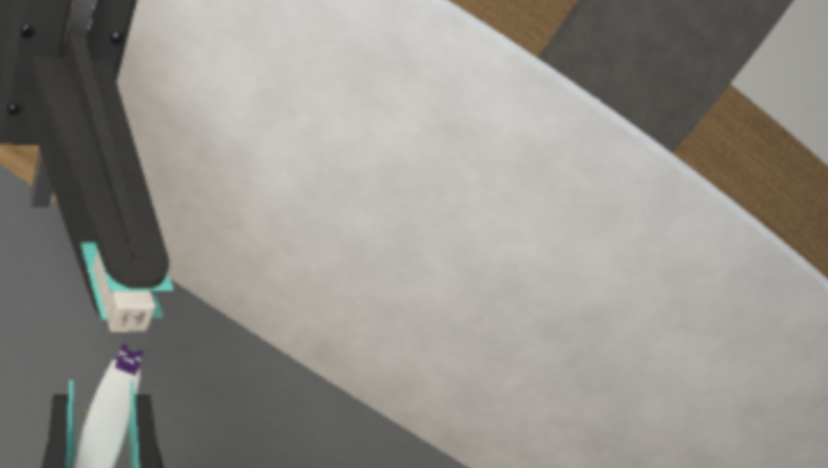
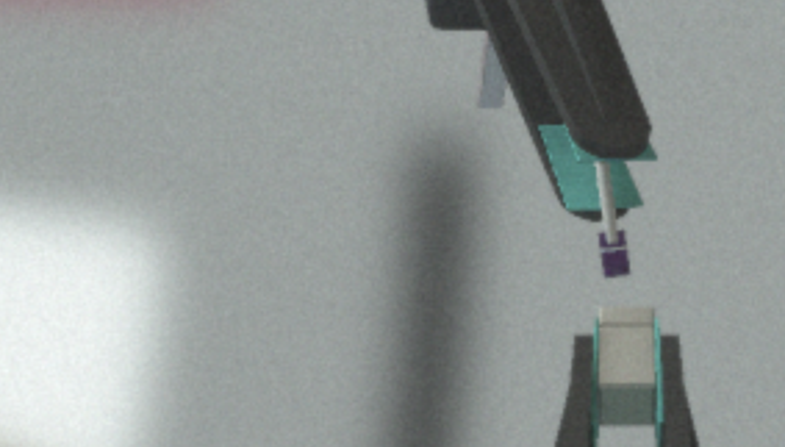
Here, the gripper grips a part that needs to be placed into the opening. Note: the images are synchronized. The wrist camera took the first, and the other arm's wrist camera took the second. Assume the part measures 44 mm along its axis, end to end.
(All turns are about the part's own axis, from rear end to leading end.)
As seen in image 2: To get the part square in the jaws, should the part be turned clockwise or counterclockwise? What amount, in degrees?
clockwise, 17 deg
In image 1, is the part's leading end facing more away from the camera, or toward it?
away
